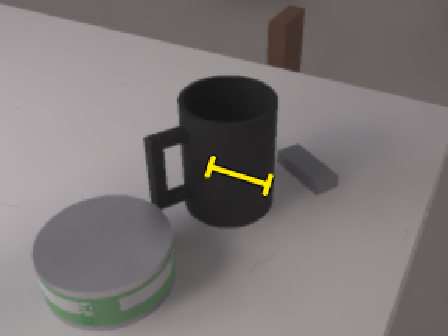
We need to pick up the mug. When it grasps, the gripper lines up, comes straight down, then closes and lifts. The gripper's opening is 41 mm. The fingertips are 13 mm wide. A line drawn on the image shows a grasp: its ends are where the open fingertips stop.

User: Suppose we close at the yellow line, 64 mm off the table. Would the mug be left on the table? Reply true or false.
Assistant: true
